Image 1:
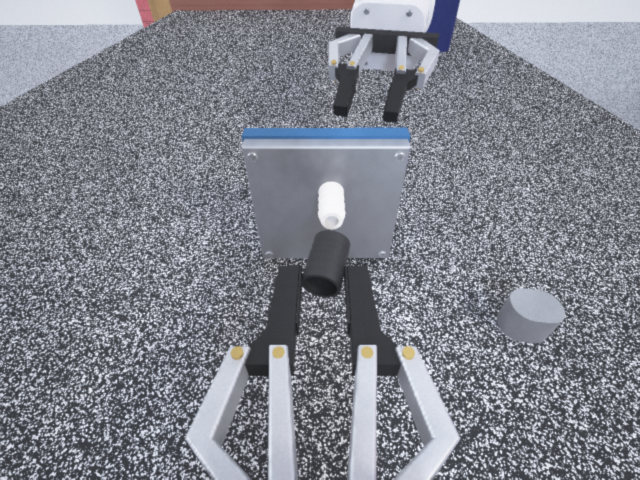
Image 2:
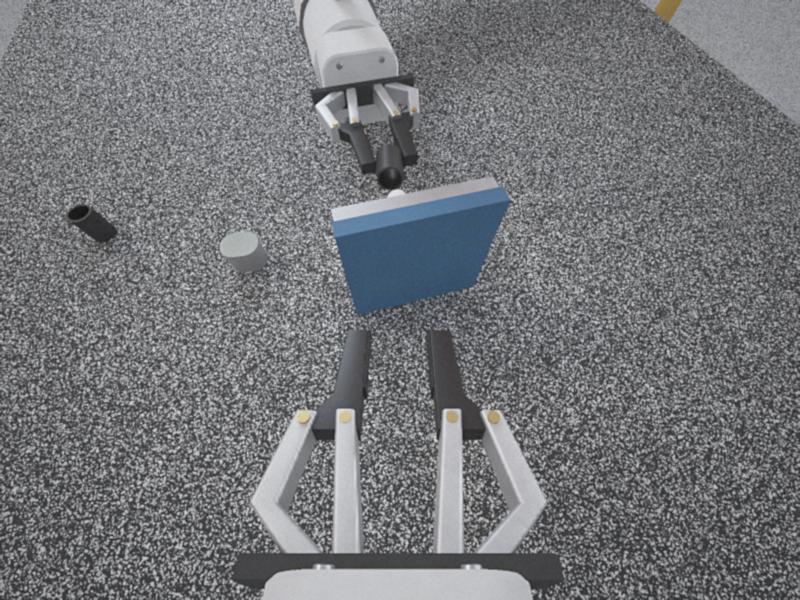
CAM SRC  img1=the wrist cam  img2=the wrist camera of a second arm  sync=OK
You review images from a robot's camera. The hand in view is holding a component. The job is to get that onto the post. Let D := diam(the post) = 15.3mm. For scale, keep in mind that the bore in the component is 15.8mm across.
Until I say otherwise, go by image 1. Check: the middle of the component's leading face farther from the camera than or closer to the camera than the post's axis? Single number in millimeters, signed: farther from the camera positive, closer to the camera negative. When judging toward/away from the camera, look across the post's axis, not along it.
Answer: -0.1
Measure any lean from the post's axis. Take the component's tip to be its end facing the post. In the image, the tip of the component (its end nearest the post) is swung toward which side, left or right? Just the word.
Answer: right
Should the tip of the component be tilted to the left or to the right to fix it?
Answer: The tip should be tilted to the left.
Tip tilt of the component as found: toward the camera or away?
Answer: As found, the tip is tilted 6° toward the camera.
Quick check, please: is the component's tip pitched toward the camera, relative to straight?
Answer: Yes
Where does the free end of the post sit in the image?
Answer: (331, 221)
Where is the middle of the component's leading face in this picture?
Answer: (332, 242)
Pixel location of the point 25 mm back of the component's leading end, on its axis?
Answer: (321, 283)
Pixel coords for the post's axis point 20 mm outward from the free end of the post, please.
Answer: (332, 247)
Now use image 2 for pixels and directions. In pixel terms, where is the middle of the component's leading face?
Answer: (390, 179)
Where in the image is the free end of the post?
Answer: (396, 196)
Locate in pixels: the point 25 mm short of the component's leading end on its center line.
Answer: (389, 157)
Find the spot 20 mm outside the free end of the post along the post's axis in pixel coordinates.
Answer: (388, 175)
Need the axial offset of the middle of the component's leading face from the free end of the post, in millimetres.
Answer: 16.5 mm
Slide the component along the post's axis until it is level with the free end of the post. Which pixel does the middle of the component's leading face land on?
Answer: (396, 196)
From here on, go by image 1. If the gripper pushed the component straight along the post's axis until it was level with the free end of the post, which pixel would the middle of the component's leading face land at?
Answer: (331, 221)
